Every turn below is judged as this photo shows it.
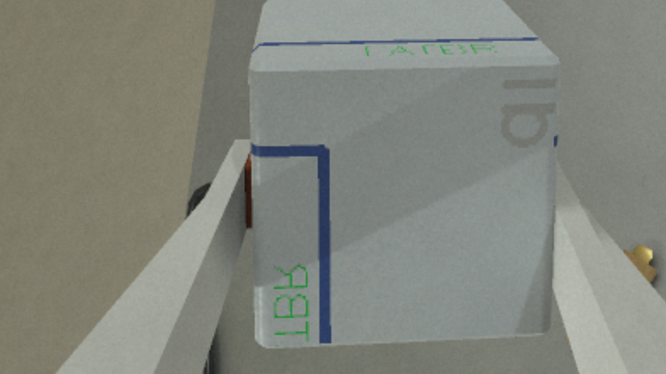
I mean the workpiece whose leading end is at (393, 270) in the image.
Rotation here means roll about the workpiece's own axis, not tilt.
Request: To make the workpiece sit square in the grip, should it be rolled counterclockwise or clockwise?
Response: Clockwise
